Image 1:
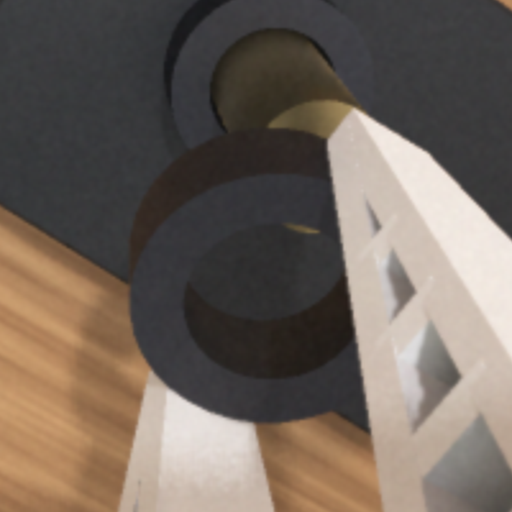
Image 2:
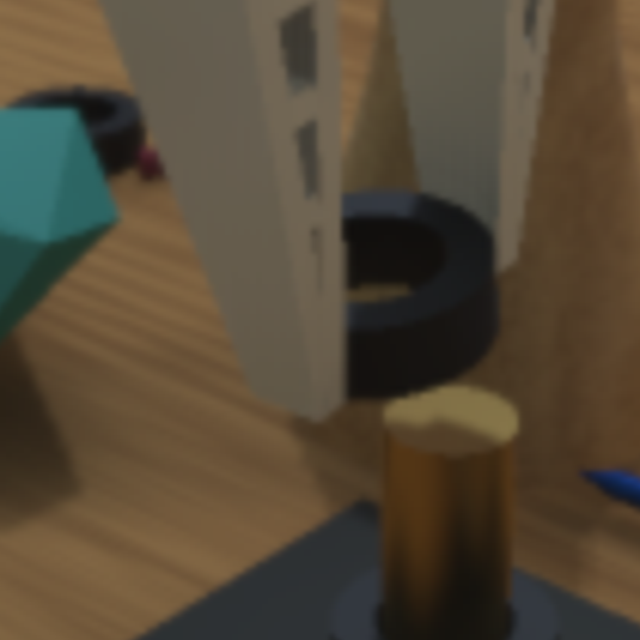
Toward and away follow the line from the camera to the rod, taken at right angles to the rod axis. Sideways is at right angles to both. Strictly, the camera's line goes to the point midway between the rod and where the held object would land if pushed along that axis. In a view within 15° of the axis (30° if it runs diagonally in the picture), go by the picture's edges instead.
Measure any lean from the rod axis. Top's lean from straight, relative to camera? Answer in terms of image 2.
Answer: 7° toward the camera.

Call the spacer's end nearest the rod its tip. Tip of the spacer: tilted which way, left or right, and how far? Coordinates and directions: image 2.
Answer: 5° to the right

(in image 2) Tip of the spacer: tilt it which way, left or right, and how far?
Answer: 5° to the left

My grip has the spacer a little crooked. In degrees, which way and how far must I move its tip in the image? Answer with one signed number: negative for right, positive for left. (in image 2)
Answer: 5°

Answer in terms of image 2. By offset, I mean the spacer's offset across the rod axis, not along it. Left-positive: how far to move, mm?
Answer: -8.8 mm

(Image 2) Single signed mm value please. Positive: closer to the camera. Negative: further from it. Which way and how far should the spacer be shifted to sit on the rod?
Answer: -2.8

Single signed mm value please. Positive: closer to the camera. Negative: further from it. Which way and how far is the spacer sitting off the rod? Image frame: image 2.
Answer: 2.8

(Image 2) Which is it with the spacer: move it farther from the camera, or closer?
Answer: Move it farther from the camera, 2.8 mm.
